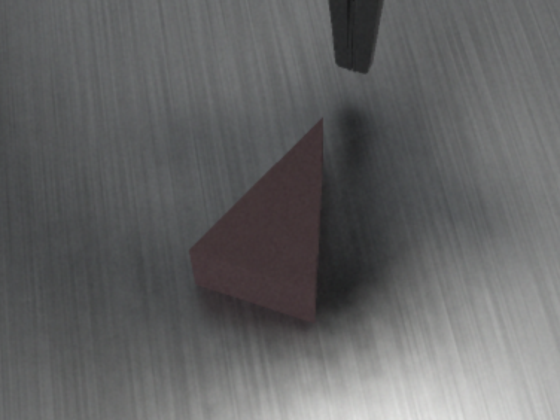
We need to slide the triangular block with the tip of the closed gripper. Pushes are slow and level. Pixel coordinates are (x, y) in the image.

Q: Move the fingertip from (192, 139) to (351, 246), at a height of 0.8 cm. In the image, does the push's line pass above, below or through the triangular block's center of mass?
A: Above it

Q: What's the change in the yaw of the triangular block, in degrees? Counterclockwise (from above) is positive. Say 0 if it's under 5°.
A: -64
